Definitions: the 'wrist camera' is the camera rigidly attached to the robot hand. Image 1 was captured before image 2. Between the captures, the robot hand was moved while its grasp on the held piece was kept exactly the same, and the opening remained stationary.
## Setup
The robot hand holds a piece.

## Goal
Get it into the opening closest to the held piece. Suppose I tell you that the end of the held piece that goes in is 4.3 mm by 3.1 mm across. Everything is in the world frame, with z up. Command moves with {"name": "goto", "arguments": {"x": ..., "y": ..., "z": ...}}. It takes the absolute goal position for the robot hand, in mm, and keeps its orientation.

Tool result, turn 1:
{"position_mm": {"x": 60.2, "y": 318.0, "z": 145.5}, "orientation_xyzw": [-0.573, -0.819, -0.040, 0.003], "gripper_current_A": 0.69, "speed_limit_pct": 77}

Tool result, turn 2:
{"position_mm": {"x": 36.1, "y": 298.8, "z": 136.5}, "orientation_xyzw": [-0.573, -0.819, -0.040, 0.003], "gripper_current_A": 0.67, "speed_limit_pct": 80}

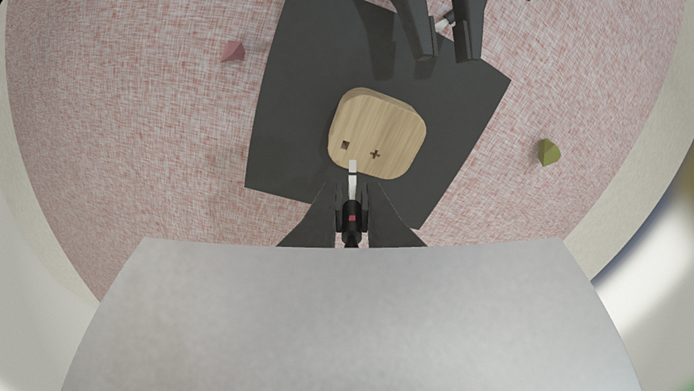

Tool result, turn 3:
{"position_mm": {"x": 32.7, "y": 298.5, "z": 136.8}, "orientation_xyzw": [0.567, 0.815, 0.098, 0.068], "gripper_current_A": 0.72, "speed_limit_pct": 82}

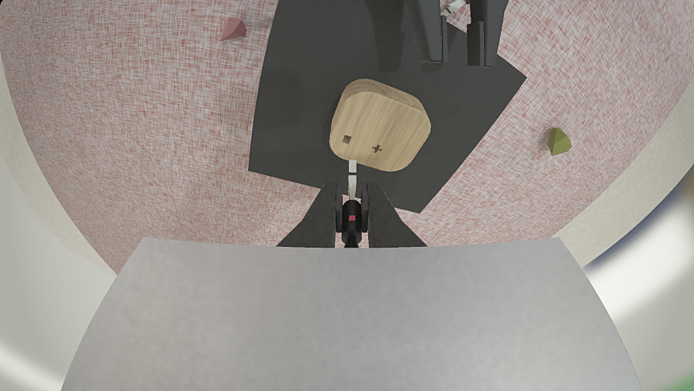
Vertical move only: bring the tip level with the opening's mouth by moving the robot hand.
{"name": "goto", "arguments": {"x": 32.7, "y": 298.5, "z": 118.1}}

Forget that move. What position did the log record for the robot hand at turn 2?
{"x": 36.1, "y": 298.8, "z": 136.5}

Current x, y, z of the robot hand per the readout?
{"x": 32.7, "y": 298.5, "z": 136.8}
